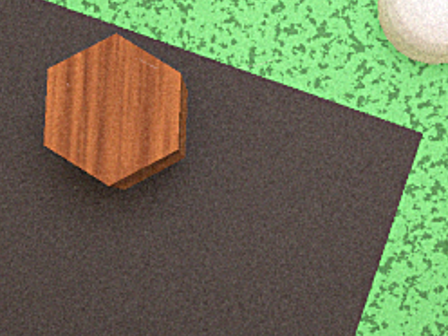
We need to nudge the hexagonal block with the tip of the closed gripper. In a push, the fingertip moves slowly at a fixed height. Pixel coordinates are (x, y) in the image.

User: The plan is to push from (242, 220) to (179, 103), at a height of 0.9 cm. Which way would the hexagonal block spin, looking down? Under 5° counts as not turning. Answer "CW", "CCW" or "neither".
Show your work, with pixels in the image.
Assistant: In the image, it goes mostly up.
The center of mass is at (120, 116).
The push's line passes right of the center of mass.
Pushing up, right of the center of mass, turns it counterclockwise.
Answer: CCW
